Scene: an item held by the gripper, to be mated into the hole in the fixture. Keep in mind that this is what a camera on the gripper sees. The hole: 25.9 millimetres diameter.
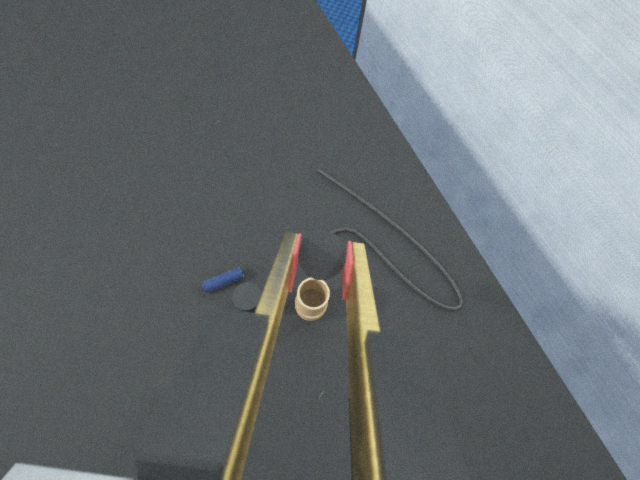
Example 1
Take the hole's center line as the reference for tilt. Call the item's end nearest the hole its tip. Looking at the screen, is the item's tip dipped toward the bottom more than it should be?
No
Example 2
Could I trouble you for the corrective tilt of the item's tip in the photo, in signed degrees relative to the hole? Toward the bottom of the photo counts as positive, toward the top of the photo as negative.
+12°
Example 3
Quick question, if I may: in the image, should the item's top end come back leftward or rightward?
It should come back 2° rightward.
